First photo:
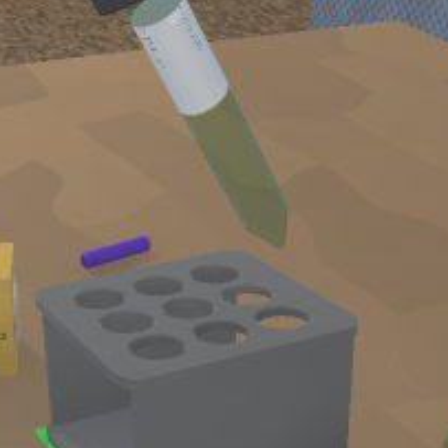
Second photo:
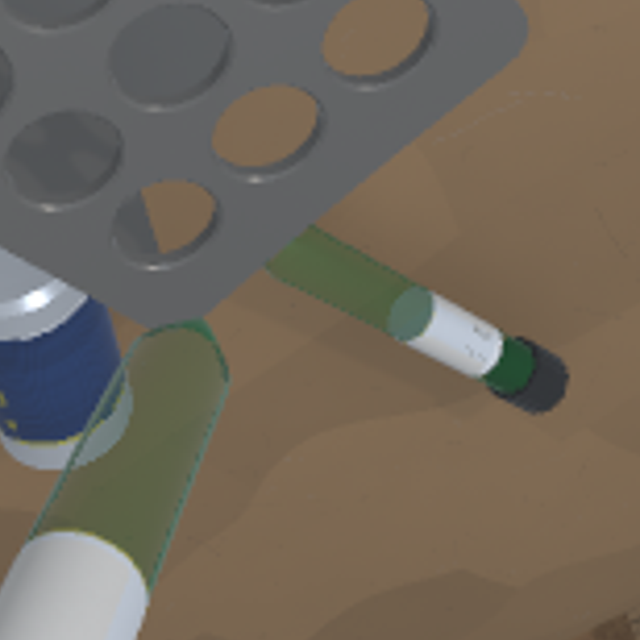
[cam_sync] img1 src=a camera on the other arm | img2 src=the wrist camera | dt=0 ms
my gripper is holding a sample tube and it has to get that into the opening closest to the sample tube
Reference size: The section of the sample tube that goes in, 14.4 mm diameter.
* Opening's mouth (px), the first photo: (282, 317)
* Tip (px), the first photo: (280, 243)
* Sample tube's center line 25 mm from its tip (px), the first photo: (248, 182)
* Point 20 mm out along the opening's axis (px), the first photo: (284, 255)
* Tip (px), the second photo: (198, 329)
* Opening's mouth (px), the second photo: (165, 226)
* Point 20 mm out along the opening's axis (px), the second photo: (195, 316)
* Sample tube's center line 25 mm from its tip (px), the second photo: (153, 424)
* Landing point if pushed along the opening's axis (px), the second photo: (162, 220)
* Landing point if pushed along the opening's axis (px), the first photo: (278, 317)

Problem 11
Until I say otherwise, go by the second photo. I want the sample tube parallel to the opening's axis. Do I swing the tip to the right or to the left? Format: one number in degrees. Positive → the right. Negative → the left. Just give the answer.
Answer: -21.2

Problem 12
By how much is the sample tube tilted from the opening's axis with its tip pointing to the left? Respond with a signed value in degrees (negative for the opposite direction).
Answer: -21.2

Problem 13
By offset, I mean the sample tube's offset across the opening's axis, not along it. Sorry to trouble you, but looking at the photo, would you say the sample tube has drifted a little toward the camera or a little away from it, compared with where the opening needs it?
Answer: toward

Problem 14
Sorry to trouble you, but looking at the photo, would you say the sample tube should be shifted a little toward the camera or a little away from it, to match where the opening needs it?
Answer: away

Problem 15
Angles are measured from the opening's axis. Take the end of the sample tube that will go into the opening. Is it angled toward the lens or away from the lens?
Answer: Away from the lens

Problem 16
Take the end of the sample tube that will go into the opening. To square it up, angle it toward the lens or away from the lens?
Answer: Toward the lens
